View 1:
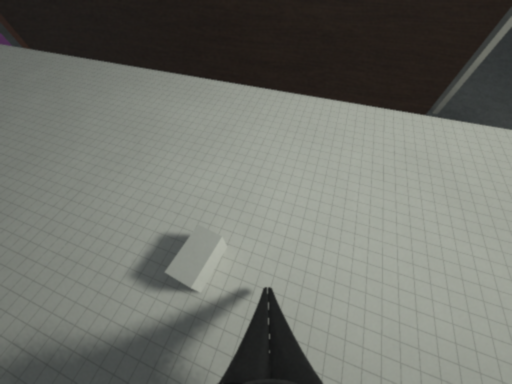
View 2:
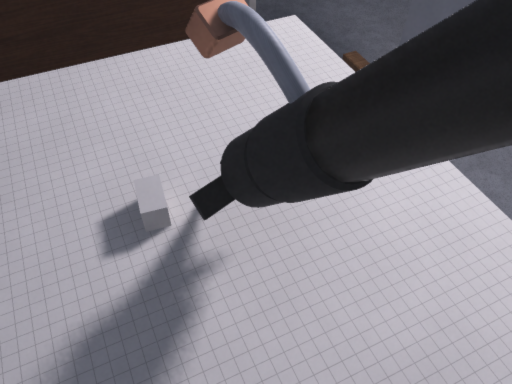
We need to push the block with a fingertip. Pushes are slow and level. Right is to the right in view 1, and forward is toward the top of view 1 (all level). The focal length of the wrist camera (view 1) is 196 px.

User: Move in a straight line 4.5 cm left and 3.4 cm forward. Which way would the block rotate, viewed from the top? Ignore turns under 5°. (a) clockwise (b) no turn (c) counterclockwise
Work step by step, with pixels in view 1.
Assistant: The push goes from (267, 289) to (211, 243).
In view 1, it goes mostly left.
The center of mass is at (199, 258).
The push's line passes above the center of mass.
Pushing left, above the center of mass, turns it counterclockwise.
Answer: c

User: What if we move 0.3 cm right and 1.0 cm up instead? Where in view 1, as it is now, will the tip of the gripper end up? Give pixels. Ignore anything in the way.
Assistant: (272, 287)

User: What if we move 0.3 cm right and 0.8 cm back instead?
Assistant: (272, 301)

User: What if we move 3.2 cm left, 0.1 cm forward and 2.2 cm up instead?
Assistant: (218, 283)
